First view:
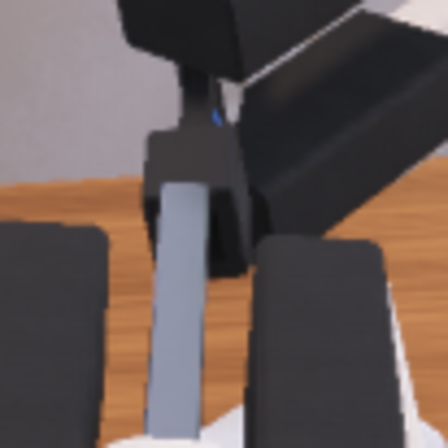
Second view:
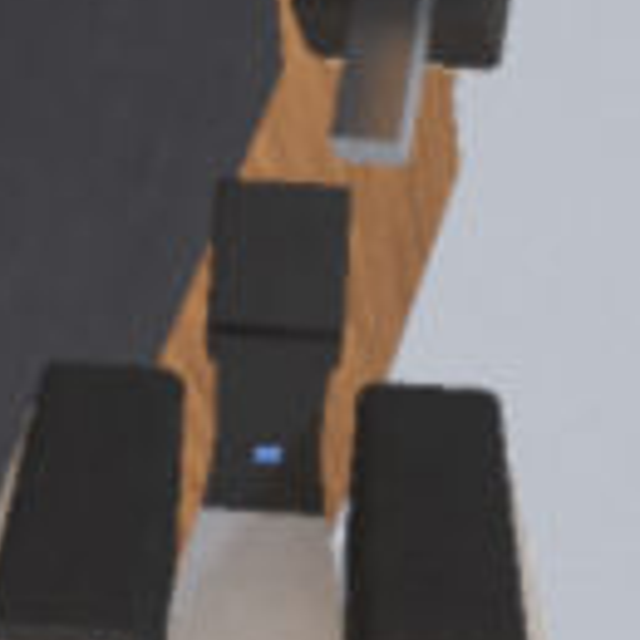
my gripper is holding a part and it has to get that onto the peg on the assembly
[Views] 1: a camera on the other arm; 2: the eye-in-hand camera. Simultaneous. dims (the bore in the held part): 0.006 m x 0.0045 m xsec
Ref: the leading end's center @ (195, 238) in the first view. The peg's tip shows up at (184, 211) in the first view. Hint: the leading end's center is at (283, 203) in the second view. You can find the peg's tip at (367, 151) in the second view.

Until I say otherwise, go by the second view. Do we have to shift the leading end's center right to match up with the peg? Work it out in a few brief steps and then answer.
Leading end at (283, 203), peg at (367, 151)
Gap along the axis ≈ 5.3 mm
Pushed straight on, it lands at (295, 139)
Its miss has a component of 73.4 px left
Scale that way ≈ 13.3 px/mm
Offset = 73.4 / 13.3 = 5.5 mm
So: yes
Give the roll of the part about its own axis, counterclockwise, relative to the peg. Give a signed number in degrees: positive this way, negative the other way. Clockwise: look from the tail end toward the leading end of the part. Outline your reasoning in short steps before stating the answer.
Across its leading end, its midline runs from (216, 199) to (350, 207)
Matched to the peg, that would run from (217, 205) to (349, 201)
So it's rolled about 12° clockwise
So: -12
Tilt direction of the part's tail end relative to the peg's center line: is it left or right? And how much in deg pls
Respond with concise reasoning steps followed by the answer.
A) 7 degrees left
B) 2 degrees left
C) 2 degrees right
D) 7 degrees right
Leading end at (283, 203)
30 mm back along its center line: (257, 594)
If it were straight, that would be at (207, 591)
The difference has a component of 49.9 px right
At about 14.21 px/mm, that's 49.9 / 14.21 = 3.5 mm
Its tail end leans asin(3.5 / 30) = 7° that way, so its leading end points left
So: D
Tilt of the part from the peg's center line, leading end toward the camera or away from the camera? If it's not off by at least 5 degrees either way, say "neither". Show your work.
If it were straight, the part would be seen about 68° from end-on
It's seen about 66° from end-on
Its tail end leans 68 - 66 = 2° toward the camera, so its leading end points away from the camera
So: neither
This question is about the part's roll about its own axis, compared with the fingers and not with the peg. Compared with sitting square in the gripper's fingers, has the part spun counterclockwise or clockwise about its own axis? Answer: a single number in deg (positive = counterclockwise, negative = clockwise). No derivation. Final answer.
0
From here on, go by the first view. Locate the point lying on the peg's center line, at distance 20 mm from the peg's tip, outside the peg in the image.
(189, 117)
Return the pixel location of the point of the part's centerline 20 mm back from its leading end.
(201, 123)
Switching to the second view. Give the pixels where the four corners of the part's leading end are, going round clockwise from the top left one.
(216, 175), (353, 183), (347, 230), (216, 222)
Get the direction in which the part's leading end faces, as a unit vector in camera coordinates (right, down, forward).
[0.08, -0.94, 0.33]
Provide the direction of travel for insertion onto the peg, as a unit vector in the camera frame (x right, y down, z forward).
[0.19, -0.94, 0.29]
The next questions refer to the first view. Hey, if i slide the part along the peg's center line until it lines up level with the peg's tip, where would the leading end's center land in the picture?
(194, 266)
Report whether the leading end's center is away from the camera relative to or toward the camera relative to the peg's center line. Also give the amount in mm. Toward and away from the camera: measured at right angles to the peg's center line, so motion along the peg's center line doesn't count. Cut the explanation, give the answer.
5.4 mm away
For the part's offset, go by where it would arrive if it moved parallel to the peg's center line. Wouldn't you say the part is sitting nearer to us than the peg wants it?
No
